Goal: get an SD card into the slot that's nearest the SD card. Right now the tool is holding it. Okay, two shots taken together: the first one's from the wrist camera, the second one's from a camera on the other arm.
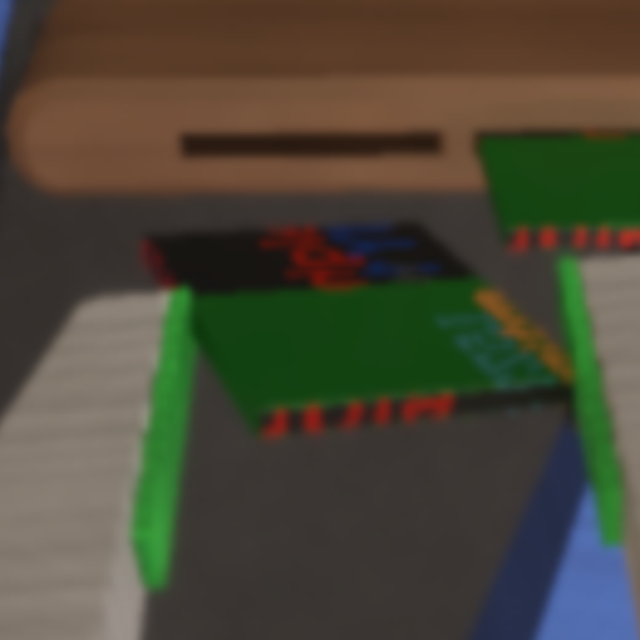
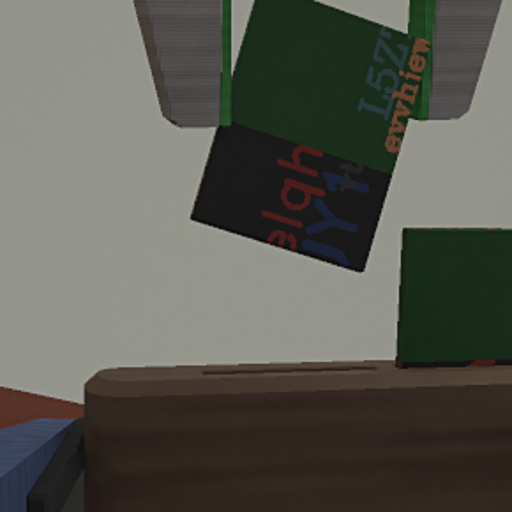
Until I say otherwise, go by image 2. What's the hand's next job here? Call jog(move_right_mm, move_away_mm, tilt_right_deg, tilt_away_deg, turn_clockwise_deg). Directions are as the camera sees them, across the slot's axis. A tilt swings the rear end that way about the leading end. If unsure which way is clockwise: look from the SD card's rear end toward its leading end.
jog(2.4, 1.6, -15, -11, -6)

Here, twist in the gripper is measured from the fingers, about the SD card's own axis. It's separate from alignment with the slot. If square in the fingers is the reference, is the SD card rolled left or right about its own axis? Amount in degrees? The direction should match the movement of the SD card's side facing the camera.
left, 11 degrees

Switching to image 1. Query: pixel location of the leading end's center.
(285, 238)

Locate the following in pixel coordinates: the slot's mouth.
(313, 146)

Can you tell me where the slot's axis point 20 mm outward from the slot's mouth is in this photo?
(319, 247)

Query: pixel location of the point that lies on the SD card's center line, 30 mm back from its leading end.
(420, 393)

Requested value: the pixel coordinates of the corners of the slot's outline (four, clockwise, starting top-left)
(180, 135), (443, 132), (442, 156), (181, 159)

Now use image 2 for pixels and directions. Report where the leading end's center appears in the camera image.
(277, 246)

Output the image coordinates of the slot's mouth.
(291, 369)

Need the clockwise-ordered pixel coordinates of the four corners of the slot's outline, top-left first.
(201, 370), (372, 365), (379, 369), (205, 374)

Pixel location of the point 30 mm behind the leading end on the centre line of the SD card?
(341, 28)

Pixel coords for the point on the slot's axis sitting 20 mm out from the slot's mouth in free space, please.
(296, 221)

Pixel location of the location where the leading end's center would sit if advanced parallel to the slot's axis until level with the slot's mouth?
(273, 371)

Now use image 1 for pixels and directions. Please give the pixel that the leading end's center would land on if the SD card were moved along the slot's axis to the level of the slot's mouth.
(283, 154)
